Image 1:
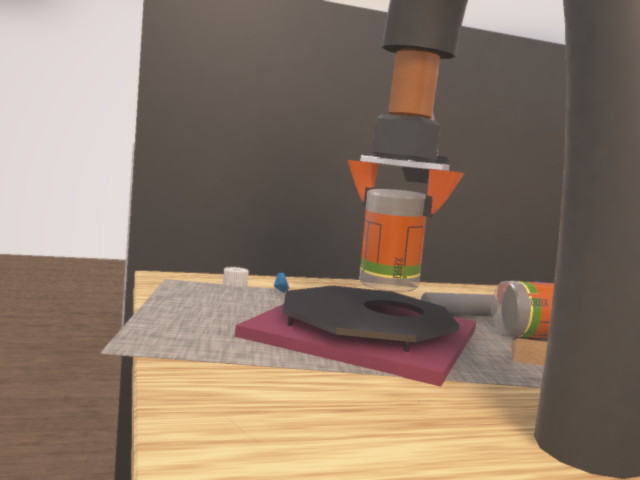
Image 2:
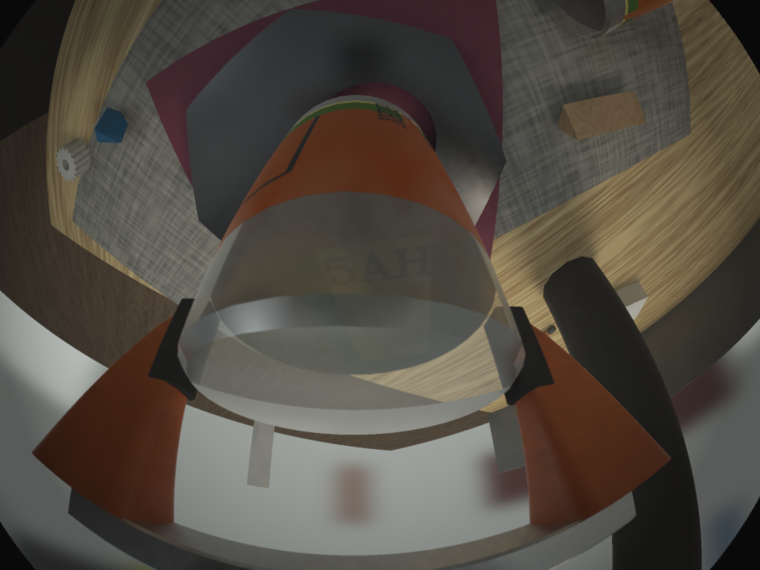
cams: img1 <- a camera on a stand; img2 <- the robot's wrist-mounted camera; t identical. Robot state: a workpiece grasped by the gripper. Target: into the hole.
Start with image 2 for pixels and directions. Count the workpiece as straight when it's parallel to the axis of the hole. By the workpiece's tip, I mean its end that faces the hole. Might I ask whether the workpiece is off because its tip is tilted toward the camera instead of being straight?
Yes
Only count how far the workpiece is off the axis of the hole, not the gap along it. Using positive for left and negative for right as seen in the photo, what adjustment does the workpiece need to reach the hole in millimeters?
-8.0 mm
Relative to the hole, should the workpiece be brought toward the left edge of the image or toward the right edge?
It should be brought toward the right edge.
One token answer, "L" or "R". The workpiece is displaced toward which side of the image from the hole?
L
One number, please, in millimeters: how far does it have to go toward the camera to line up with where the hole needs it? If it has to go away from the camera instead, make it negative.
+1.5 mm
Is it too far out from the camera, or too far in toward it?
Too far out from the camera, 1.5 mm.
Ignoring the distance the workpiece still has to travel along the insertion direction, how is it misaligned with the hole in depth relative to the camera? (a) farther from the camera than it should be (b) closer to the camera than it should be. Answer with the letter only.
a
